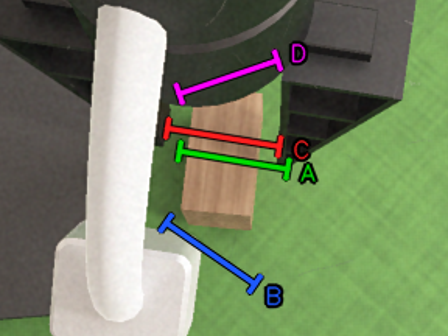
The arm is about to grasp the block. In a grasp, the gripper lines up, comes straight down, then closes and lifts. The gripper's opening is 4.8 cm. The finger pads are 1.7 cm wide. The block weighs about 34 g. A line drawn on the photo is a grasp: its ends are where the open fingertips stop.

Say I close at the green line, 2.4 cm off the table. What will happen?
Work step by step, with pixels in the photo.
Open fingertips: (179, 151) and (287, 169)
Way in: clear.
The fingers overlap it by 1.1 cm from their tips.
Width at the pads: 2.8 cm
Once gripped, the pads press on it head-on.
Weight: about 34 g
Center of mass: (224, 161), 0.1 cm horizontally from the middle of where it's gripped
The pads can hold that.
Answer: It's held firmly, and lifts cleanly.
